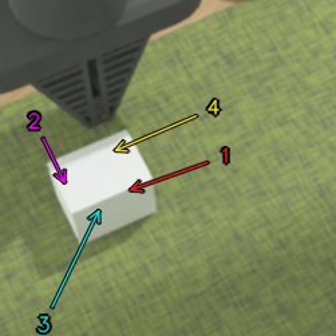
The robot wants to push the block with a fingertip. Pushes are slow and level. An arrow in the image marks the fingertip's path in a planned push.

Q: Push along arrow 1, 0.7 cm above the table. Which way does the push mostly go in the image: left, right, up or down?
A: left

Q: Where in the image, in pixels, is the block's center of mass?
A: [103, 187]

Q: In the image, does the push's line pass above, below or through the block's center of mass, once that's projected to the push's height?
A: Through it

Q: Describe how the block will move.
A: It slides along with almost no turn.
